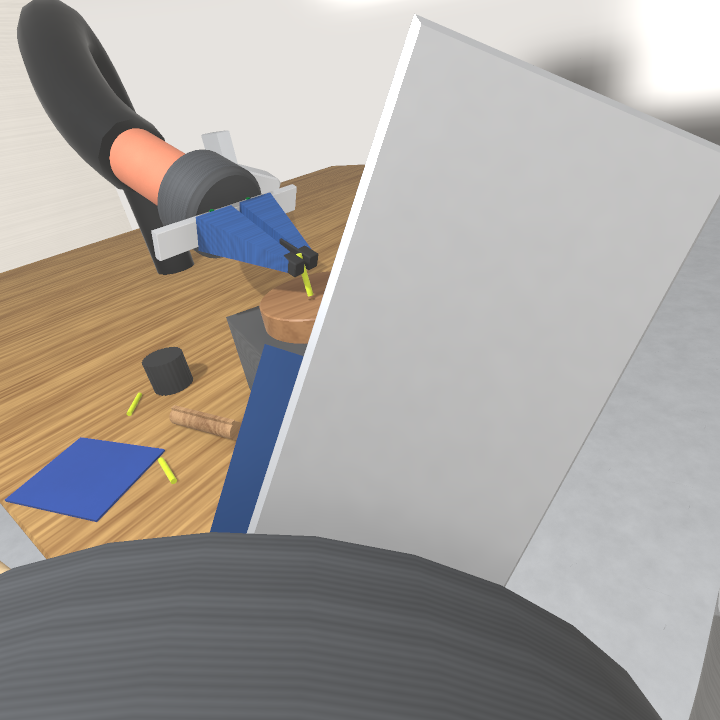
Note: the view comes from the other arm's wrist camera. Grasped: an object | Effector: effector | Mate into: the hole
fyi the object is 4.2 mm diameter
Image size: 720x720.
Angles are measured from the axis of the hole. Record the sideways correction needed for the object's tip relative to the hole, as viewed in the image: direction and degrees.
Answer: Left, 4°

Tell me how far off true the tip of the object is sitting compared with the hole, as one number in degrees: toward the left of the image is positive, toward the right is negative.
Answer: -4°

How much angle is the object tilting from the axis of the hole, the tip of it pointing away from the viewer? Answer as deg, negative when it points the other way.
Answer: -8

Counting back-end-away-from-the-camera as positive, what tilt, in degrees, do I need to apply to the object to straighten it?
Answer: -8 degrees
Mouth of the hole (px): (312, 298)
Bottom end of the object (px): (310, 295)
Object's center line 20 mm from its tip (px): (302, 268)
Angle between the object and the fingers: 59°
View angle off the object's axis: 77°
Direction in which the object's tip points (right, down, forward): [0.23, 0.89, 0.39]
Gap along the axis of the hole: 2.4 mm
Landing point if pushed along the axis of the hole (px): (311, 298)
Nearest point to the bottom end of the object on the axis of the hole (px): (311, 295)
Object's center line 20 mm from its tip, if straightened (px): (305, 269)
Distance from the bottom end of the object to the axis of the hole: 1.6 mm
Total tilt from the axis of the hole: 9°
